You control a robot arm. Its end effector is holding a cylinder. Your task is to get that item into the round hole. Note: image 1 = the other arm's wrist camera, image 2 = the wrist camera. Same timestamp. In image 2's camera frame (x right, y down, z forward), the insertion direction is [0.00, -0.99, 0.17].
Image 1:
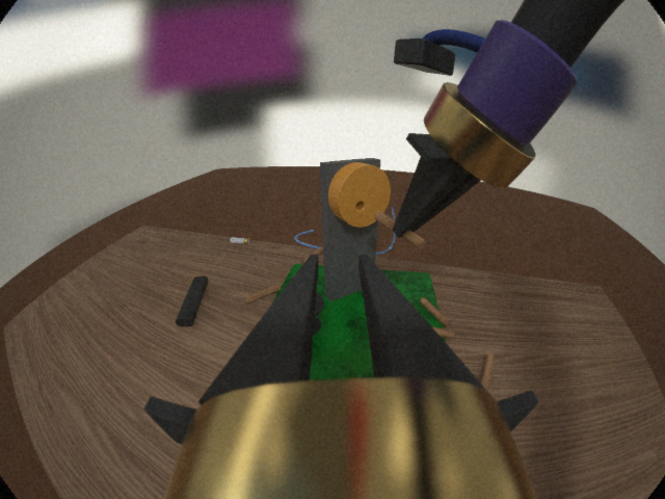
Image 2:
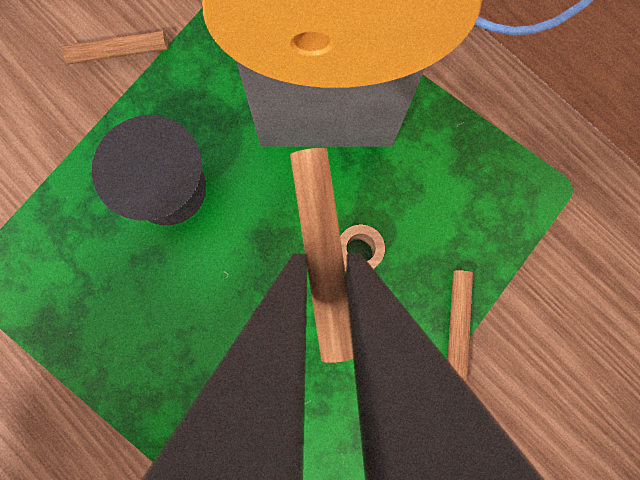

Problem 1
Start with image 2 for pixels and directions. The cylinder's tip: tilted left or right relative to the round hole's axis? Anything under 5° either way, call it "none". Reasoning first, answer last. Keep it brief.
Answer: Tip at [308, 152]
50 mm back along its center line: [332, 310]
If it were straight, that would be at [308, 313]
The difference has a component of 24.8 px right
At about 3.28 px/mm, that's 24.8 / 3.28 = 7.6 mm
Its tail end leans asin(7.6 / 50) = 9° that way, so its tip points left
Final answer: left
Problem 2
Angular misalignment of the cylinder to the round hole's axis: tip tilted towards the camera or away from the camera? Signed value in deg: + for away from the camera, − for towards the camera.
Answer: -10
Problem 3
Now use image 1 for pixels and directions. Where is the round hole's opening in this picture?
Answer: [360, 206]
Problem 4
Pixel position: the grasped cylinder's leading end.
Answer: [377, 215]
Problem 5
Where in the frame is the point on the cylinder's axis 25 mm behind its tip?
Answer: [393, 225]
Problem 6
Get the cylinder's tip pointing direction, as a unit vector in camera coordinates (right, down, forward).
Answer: [-0.60, -0.52, 0.60]
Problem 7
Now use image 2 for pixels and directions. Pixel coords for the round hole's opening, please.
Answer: [311, 44]
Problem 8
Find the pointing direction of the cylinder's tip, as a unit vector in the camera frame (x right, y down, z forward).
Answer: [-0.15, -0.99, -0.01]
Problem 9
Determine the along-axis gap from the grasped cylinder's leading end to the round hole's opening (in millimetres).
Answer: 36.8
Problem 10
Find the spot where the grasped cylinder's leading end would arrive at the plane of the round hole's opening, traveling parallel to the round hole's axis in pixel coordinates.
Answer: [308, 44]
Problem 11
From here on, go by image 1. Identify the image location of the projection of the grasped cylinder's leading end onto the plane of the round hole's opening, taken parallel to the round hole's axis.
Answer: [359, 206]
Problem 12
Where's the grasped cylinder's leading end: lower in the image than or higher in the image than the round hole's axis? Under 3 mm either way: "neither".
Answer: neither
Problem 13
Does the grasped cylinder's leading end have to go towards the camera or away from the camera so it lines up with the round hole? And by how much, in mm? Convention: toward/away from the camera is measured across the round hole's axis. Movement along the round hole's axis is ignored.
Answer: 0.8 mm away
